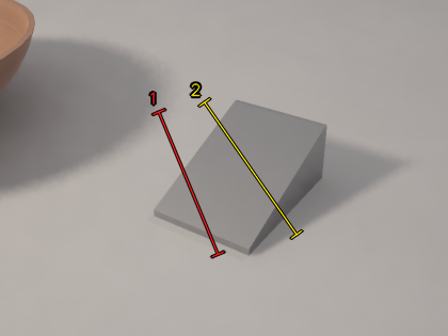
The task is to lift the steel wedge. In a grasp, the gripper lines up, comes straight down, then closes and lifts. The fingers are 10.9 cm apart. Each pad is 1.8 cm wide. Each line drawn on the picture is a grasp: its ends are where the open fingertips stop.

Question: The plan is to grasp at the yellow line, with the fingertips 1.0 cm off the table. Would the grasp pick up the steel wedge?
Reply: No
